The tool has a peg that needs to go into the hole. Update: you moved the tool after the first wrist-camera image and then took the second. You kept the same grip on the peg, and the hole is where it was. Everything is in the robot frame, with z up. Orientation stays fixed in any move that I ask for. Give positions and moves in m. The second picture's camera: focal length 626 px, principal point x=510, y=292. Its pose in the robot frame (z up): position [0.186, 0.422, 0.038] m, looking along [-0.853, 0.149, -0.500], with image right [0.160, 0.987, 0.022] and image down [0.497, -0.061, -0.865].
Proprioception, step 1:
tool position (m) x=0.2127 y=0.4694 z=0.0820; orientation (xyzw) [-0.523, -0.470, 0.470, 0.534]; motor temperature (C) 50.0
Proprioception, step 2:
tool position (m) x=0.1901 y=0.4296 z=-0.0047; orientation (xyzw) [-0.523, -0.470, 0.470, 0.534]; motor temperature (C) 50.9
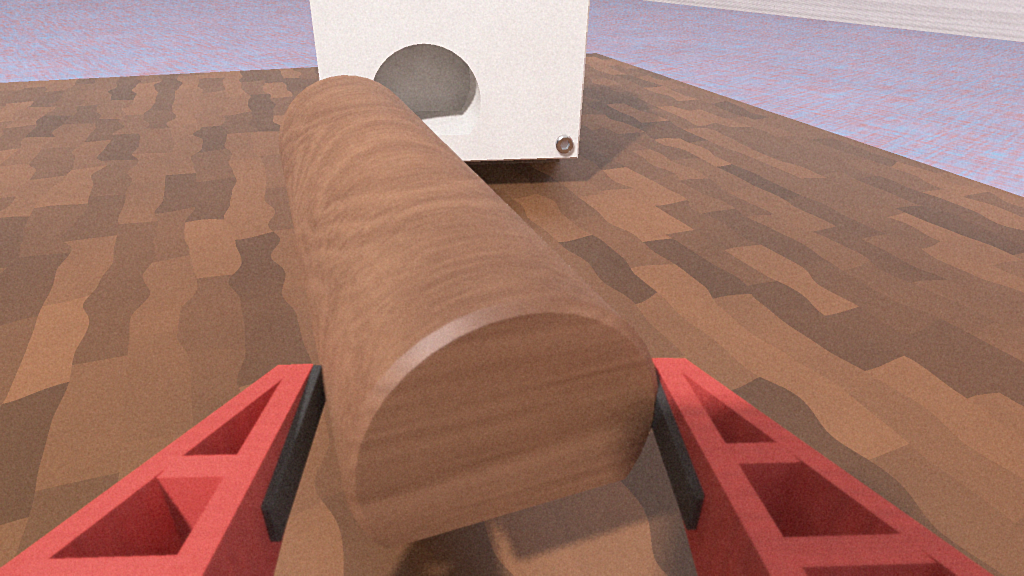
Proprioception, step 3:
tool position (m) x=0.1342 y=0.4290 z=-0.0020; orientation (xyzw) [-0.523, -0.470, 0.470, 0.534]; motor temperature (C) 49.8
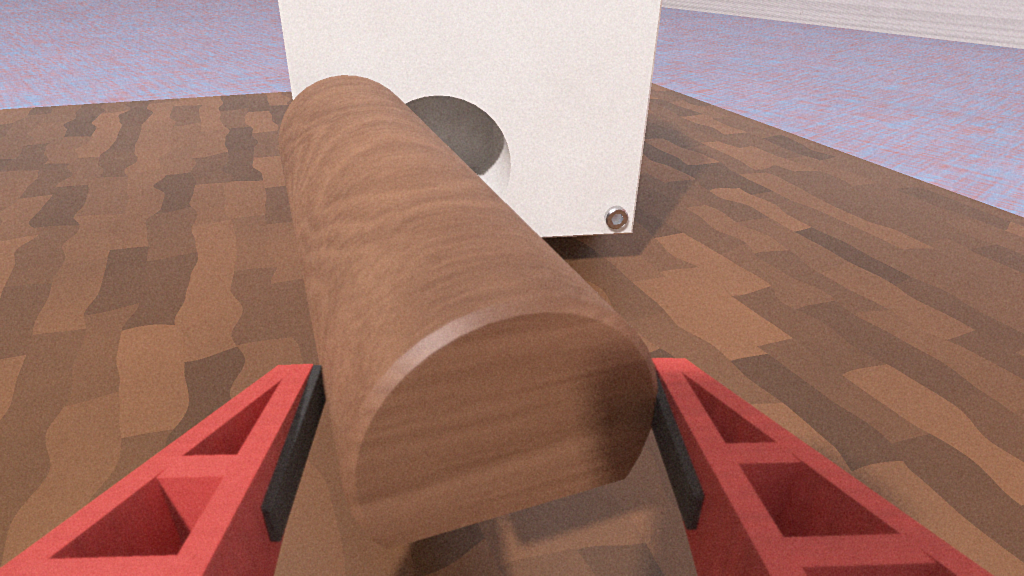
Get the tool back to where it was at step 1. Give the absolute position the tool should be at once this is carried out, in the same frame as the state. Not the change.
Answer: x=0.2127 y=0.4694 z=0.0820

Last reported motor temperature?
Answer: 49.8 C

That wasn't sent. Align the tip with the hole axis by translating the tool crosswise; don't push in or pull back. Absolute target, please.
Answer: x=0.1342 y=0.4490 z=-0.0093
